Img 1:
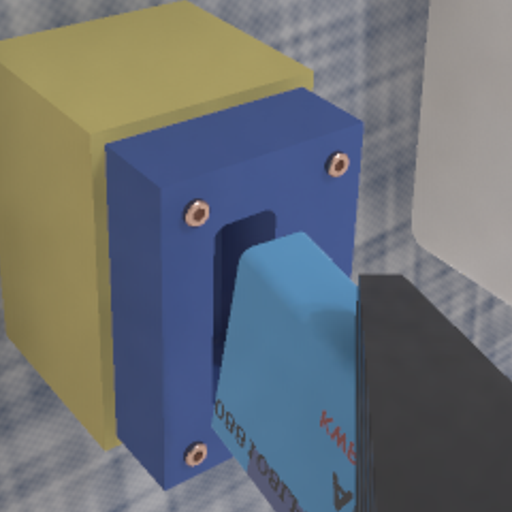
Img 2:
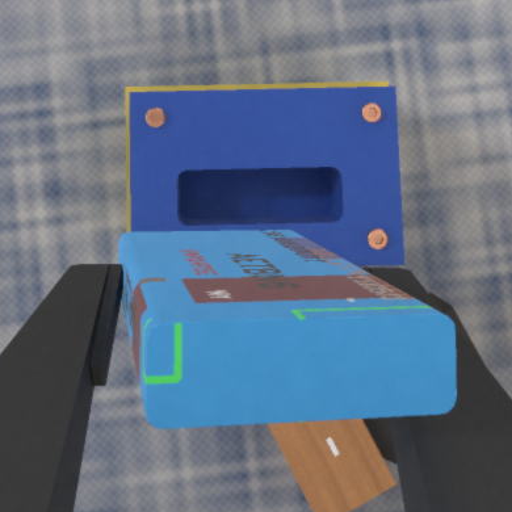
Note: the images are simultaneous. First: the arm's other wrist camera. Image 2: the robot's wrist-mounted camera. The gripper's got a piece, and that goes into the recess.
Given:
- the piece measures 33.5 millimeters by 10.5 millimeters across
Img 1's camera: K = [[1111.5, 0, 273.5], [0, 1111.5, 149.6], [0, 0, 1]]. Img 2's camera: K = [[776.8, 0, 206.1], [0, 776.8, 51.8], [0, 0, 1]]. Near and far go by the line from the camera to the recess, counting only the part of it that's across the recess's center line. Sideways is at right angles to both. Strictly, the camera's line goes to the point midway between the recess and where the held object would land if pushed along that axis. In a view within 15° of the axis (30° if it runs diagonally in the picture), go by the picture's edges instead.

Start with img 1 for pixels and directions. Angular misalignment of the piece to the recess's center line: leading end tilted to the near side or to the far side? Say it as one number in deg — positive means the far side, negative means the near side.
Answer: -5

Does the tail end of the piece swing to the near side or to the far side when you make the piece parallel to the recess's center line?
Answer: Near side

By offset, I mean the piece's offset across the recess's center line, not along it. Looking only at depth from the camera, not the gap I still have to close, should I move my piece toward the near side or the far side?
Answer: Toward the far side.

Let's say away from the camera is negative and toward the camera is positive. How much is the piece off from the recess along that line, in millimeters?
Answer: +14.8 mm

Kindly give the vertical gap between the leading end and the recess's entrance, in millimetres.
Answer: 17.0 mm

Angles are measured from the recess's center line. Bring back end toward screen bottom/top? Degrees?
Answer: Toward screen top, 7°

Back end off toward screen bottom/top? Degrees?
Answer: Toward screen bottom, 7°

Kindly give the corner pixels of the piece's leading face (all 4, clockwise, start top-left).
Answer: (240, 249), (308, 228), (270, 407), (209, 432)

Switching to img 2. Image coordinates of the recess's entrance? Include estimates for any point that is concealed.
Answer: (259, 196)

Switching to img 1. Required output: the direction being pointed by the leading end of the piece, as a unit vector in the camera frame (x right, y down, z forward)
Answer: [-0.56, -0.53, 0.64]

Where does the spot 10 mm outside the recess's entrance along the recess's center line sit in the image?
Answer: (282, 345)

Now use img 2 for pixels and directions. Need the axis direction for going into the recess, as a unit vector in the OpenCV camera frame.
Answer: [-0.01, 0.12, 0.99]

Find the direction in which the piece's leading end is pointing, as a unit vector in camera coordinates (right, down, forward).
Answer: [-0.16, 0.08, 0.98]

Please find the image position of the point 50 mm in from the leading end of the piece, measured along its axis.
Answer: (276, 335)

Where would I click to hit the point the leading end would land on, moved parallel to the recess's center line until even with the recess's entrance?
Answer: (208, 247)

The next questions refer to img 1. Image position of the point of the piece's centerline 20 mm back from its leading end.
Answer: (345, 438)

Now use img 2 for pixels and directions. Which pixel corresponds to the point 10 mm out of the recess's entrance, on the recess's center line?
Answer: (263, 199)

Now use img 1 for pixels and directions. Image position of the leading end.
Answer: (257, 334)

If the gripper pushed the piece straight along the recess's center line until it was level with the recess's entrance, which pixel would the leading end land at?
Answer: (187, 275)

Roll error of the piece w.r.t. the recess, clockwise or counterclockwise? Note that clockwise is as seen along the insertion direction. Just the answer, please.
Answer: Clockwise

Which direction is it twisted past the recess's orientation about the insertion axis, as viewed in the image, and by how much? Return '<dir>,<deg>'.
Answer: clockwise,2

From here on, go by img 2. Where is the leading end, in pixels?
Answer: (209, 259)

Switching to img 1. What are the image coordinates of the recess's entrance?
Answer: (243, 311)
